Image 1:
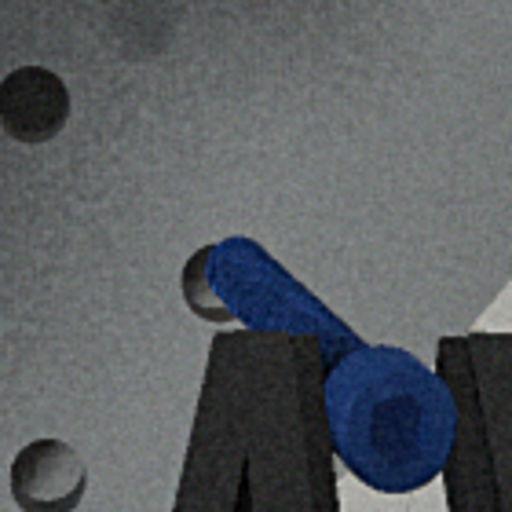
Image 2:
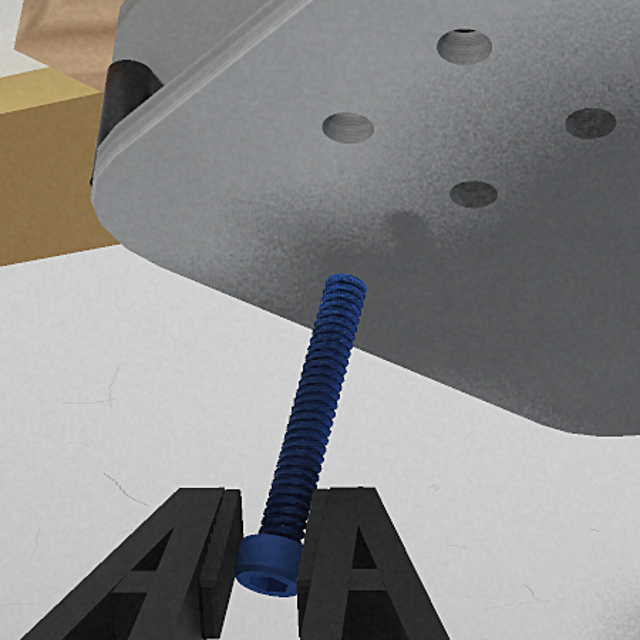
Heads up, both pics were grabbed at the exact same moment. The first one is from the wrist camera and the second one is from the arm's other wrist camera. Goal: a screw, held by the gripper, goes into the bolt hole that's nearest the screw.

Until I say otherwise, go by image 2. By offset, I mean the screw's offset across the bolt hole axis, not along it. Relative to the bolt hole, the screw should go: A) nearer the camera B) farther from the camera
A
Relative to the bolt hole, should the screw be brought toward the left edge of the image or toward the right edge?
It should be brought toward the left edge.
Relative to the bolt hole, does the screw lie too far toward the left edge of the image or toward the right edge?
It lies too far toward the right edge.
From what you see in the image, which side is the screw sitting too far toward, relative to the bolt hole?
The right
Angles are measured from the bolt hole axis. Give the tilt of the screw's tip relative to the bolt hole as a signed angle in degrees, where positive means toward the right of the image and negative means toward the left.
+10°
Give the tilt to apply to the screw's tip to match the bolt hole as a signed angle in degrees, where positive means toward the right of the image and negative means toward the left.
-10°
